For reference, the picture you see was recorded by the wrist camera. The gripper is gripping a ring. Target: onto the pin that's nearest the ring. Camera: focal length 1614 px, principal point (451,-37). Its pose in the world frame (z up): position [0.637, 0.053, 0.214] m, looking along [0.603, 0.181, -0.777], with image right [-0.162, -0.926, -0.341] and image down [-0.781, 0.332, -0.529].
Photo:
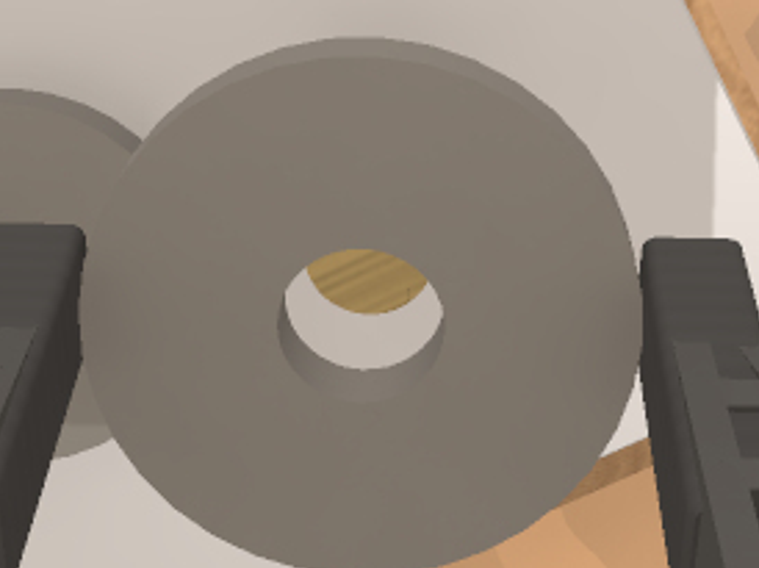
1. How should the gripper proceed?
It's lined up and straight, so push it straight on.
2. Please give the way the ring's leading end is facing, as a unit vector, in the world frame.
[0.77, 0.09, -0.63]
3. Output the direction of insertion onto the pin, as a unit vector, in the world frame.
[0.77, 0.10, -0.63]
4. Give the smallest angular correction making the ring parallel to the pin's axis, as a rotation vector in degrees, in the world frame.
[0, 0, 0]
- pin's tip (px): (369,254)
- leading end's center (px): (364,296)
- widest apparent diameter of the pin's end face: 130 px
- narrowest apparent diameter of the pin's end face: 120 px
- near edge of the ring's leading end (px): (393,38)
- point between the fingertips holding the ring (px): (364,282)
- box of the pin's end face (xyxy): [304, 193, 434, 314]
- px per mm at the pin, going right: 11.5
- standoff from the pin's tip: 8.5 mm
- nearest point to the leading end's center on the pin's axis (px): (365,296)
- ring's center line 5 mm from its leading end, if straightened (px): (361,323)
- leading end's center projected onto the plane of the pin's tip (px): (369,253)
